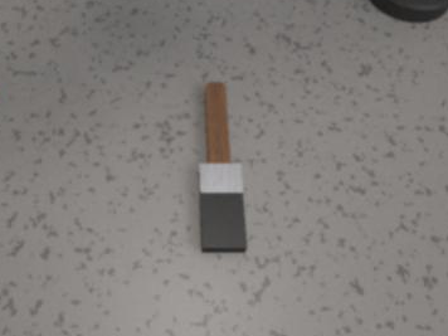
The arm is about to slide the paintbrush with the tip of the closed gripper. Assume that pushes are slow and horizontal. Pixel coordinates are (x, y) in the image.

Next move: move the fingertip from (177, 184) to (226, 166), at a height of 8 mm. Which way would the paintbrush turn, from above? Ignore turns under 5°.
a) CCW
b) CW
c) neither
c
